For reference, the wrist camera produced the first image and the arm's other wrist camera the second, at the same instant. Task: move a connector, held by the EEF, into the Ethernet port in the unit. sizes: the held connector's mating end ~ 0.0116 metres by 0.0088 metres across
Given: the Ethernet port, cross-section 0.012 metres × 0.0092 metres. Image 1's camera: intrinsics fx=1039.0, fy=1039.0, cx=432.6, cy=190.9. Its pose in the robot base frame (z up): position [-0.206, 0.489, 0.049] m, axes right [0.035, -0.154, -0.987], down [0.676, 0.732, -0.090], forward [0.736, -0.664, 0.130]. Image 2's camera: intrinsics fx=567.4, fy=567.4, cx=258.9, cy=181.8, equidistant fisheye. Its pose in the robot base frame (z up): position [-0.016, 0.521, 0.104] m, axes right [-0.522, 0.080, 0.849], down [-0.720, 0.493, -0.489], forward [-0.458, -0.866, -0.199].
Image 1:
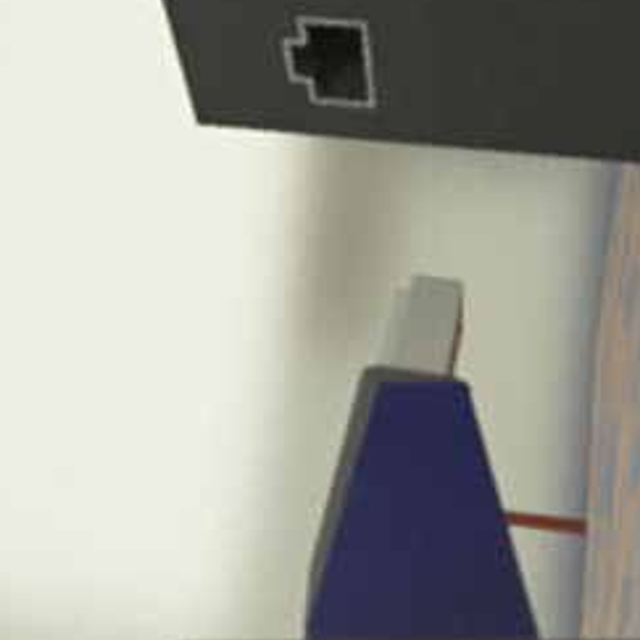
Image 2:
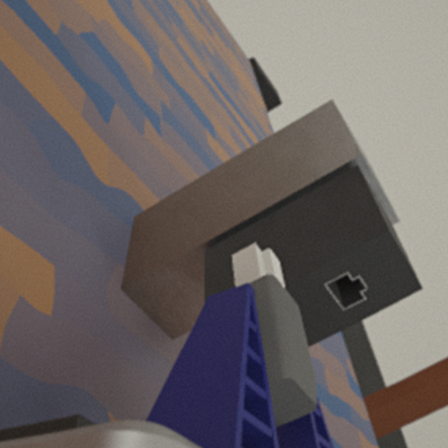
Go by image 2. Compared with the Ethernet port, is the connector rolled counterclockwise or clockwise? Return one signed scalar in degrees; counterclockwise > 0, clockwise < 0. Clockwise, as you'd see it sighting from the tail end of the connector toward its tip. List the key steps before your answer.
Across its tip, its midline runs from (240, 271) to (270, 256)
Matched to the Ethernet port, that would run from (240, 272) to (270, 255)
So it's rolled about 1° clockwise
So: -1
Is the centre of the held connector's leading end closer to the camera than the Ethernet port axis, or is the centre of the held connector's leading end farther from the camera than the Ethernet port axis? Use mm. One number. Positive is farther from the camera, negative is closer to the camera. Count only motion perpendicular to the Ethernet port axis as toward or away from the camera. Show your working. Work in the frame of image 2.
Image 2: tip at (255, 264), Ethernet port at (345, 291)
Image 1: tip at (439, 302), Ethernet port at (337, 63)
Let g be the gap along the axis, d the offset away from image 2's camera, and s the offset to the right in image 2
s ≈ -22.3 mm
In image 2 it looks -13.4 mm out along the axis: 0.68 g + 0.73 d + 0.07 s = -13.4
In image 1 it looks 25.4 mm out along the axis: 0.68 g - 0.73 d + 0.01 s = 25.4
Solving: g = 10.1 mm, d = -25.7 mm
So: -25.7
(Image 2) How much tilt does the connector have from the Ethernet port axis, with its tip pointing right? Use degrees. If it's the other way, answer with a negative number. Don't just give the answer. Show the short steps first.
Tip at (255, 264)
30 mm back along its center line: (269, 348)
If it were straight, that would be at (265, 350)
The difference has a component of 3.5 px right
At about 4.72 px/mm, that's 3.5 / 4.72 = 0.7 mm
Its tail end leans asin(0.7 / 30) = 1° that way, so its tip points left
So: -1
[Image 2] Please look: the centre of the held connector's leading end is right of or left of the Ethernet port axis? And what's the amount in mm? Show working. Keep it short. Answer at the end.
Tip at (255, 264), Ethernet port at (345, 291)
Gap along the axis ≈ 10.1 mm
Pushed straight in, it lands at (252, 240)
Its miss has a component of 79.7 px left
Scale that way ≈ 3.58 px/mm
Offset = 79.7 / 3.58 = 22.3 mm
So: 22.3 mm left
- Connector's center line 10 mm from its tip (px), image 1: (425, 366)
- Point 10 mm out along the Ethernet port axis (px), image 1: (318, 122)
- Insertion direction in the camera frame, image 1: [0.15, -0.73, 0.66]
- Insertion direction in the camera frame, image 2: [-0.08, -0.49, 0.87]
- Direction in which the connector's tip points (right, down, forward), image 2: [-0.10, -0.48, 0.87]
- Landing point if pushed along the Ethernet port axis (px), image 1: (450, 244)
